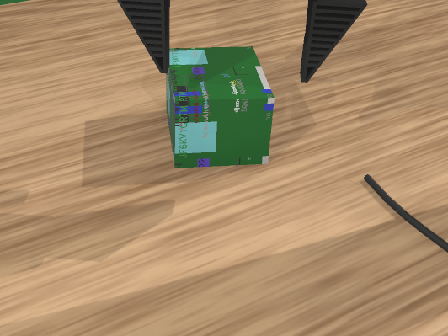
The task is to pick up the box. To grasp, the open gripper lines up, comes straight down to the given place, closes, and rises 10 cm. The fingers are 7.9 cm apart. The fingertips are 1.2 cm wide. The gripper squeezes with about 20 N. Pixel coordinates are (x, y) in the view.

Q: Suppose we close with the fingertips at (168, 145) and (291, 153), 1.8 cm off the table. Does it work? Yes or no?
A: No
